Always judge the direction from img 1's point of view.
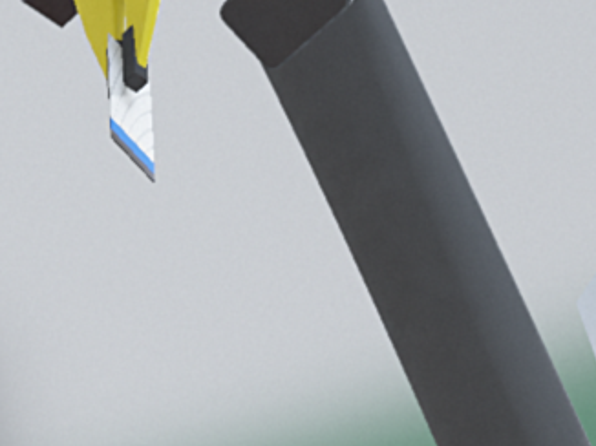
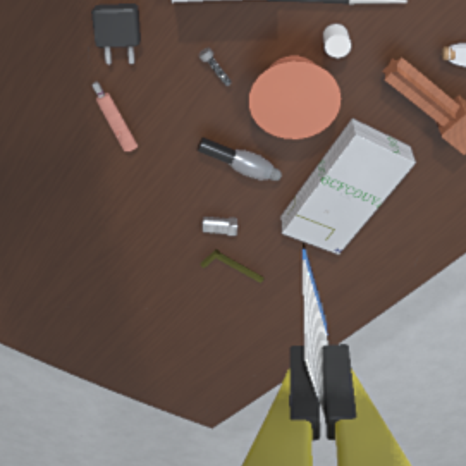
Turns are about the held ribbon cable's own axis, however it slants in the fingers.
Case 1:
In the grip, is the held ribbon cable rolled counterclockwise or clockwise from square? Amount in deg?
clockwise, 13°
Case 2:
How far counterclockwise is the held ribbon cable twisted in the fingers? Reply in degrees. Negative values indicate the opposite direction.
-13
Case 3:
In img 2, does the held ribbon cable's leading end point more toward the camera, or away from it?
away
